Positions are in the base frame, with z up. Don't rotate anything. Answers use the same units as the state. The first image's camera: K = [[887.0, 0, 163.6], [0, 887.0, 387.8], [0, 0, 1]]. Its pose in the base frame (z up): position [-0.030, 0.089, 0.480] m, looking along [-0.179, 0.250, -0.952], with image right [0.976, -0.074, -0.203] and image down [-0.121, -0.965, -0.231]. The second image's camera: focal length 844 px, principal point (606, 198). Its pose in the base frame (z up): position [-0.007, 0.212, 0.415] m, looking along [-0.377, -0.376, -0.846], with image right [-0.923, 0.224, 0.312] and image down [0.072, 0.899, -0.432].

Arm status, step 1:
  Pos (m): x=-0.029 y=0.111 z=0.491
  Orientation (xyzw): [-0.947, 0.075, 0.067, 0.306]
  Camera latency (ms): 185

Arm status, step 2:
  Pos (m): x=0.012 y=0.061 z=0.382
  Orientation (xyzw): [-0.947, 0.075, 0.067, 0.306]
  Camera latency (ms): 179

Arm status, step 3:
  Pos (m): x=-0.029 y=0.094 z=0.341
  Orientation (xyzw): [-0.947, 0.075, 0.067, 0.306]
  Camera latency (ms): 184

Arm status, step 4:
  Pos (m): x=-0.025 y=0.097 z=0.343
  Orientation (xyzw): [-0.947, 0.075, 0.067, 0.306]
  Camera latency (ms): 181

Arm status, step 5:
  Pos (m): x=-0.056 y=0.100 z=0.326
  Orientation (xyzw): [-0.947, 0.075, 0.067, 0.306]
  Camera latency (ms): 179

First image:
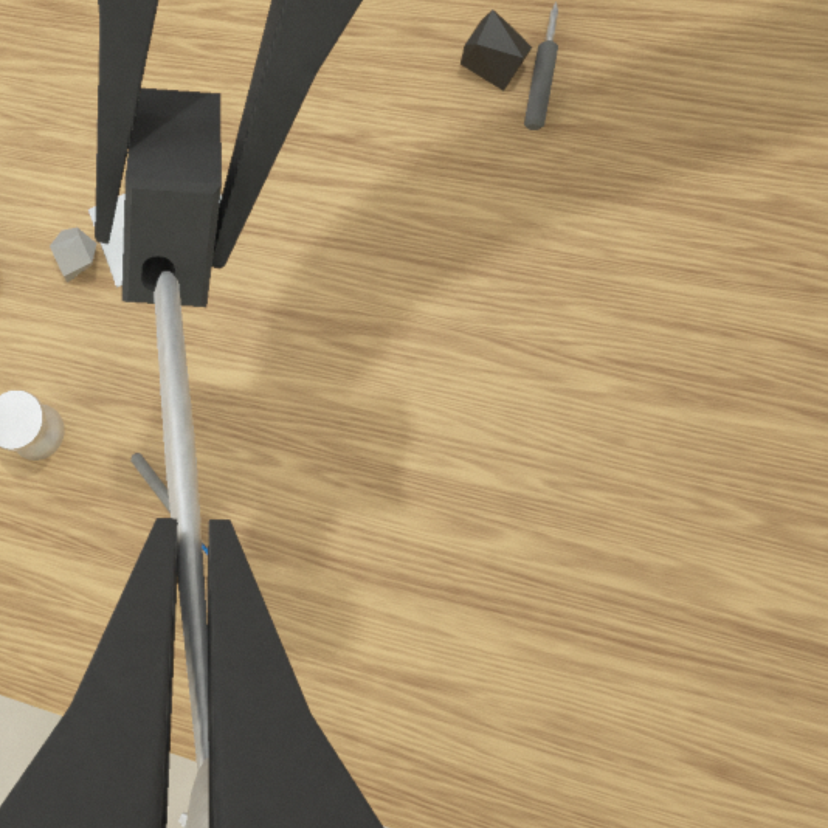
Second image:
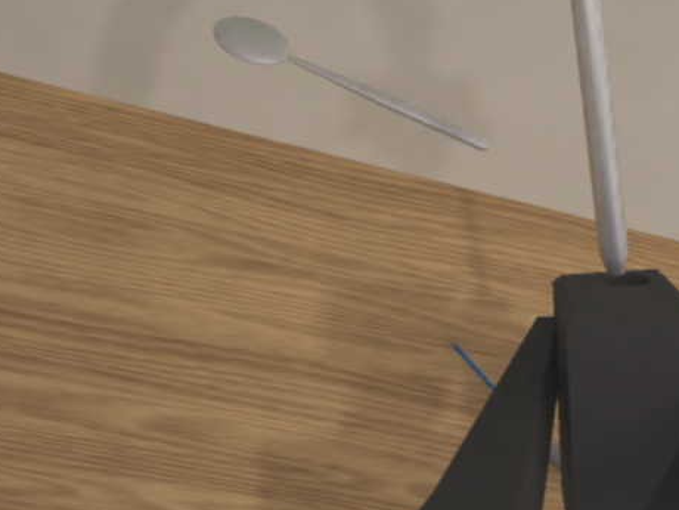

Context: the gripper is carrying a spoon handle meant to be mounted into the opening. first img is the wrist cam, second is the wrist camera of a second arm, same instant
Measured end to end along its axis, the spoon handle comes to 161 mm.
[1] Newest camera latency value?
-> 179 ms
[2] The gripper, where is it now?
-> x=-0.056 y=0.100 z=0.326
